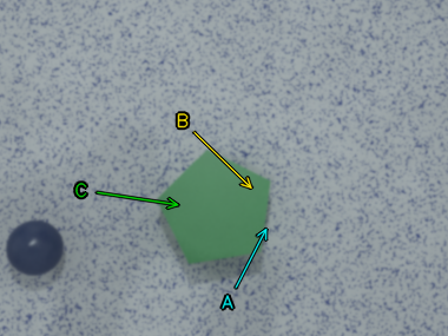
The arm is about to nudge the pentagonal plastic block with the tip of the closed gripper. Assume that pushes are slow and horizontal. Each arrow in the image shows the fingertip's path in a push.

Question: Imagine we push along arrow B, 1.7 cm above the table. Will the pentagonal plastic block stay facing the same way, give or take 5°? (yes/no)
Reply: no
